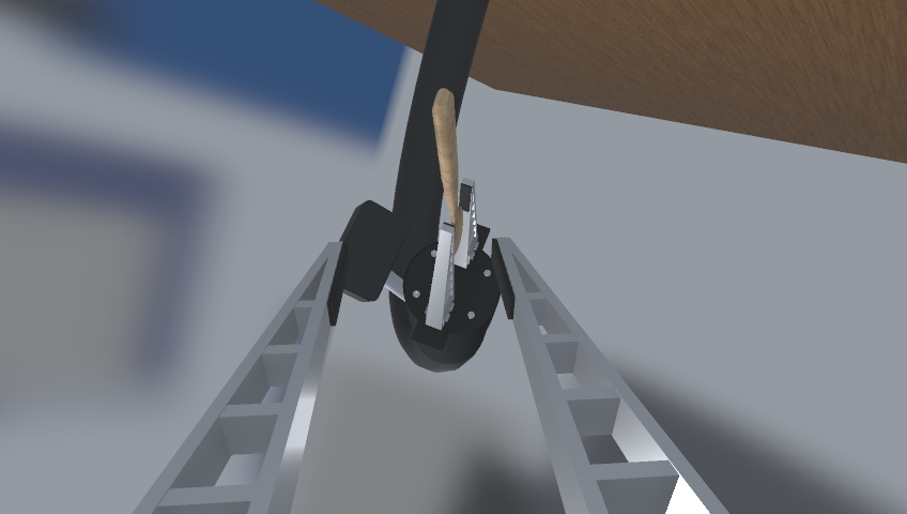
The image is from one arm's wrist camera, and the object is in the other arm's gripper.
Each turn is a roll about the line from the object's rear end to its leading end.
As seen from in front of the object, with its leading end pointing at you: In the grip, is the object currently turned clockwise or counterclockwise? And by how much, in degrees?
8.1° counterclockwise
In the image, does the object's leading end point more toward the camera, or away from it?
toward
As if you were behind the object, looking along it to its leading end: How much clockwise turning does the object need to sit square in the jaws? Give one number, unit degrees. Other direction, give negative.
-8.1
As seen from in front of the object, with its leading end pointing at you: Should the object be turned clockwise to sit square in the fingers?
yes
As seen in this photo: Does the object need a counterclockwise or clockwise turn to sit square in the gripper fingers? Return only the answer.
clockwise
